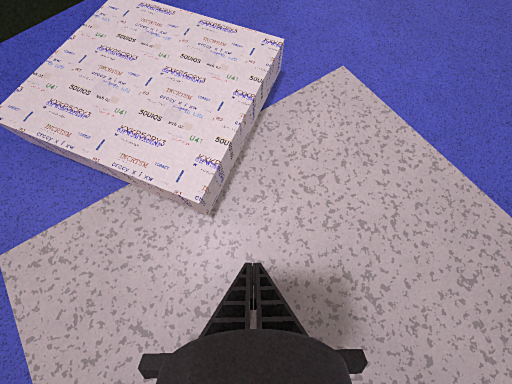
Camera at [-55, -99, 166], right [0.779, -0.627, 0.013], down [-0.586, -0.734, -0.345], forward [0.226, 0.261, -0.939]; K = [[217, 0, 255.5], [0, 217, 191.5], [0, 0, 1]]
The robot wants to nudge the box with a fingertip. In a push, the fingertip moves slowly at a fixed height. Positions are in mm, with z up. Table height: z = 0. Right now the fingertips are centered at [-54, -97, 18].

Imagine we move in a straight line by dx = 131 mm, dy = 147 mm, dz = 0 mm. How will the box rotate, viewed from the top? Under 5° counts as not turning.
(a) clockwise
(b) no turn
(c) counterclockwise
c

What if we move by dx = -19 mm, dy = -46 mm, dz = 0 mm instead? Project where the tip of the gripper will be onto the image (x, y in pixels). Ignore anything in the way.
[276, 357]

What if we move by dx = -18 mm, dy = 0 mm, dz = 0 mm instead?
[231, 287]

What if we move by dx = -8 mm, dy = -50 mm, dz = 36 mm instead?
[313, 379]
